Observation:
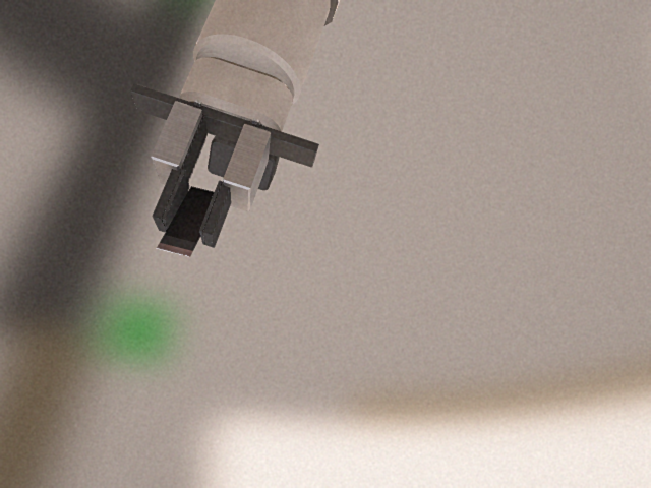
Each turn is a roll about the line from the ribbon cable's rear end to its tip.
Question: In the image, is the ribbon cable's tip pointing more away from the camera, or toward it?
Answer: toward

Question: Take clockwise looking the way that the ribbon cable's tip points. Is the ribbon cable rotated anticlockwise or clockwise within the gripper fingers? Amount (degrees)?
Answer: clockwise, 5.1°

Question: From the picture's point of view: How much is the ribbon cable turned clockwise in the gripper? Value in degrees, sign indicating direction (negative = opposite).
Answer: -5.1
